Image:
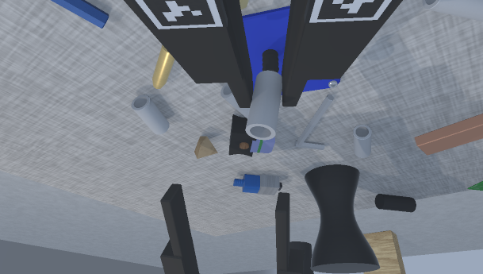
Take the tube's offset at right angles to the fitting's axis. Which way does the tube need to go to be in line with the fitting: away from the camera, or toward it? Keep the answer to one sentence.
It needs to go away from the camera.
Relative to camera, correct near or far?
Far
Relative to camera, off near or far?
Near
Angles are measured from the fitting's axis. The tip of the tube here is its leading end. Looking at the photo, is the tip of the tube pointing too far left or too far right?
It's pointing too far right.
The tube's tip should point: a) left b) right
a
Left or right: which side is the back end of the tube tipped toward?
Left
